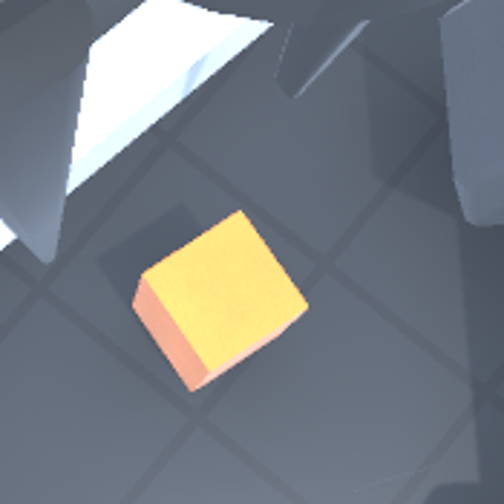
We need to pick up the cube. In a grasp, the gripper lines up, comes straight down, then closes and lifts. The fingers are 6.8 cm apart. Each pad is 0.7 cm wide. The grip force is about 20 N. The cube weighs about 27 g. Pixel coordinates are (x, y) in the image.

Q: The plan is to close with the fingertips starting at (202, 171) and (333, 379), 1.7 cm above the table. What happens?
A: It's held firmly, and lifts cleanly.
